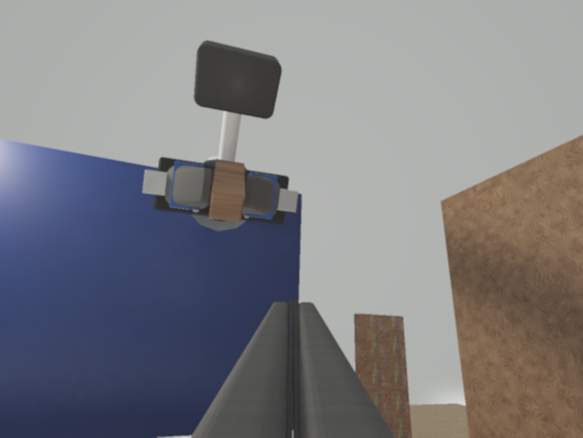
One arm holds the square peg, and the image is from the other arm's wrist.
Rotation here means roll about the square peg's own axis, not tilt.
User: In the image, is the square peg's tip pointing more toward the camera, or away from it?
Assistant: toward
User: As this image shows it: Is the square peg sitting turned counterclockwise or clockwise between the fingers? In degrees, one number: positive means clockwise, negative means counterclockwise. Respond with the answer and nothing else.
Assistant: 0.0
